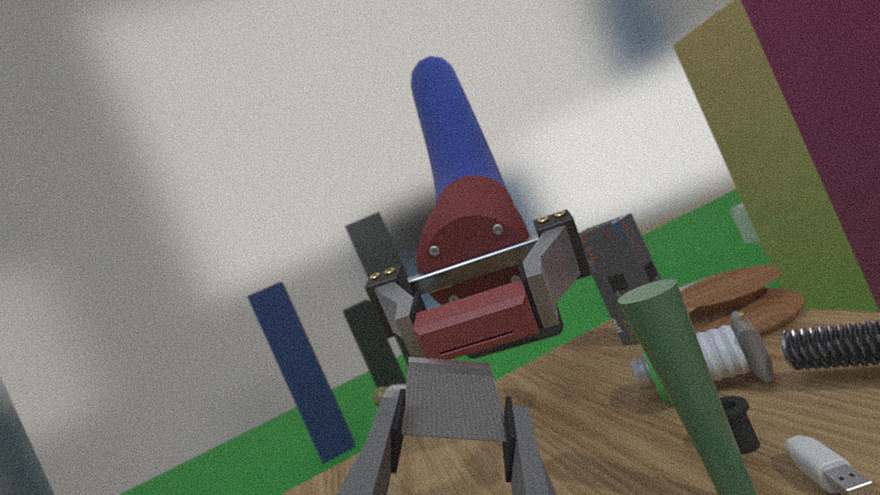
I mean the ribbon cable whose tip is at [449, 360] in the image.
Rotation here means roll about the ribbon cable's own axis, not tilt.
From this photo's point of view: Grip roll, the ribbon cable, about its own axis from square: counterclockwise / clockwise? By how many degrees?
3° clockwise

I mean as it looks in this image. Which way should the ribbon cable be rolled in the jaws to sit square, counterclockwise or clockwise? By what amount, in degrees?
3° counterclockwise

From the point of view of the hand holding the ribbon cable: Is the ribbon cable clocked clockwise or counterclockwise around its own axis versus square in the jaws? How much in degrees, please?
3° clockwise
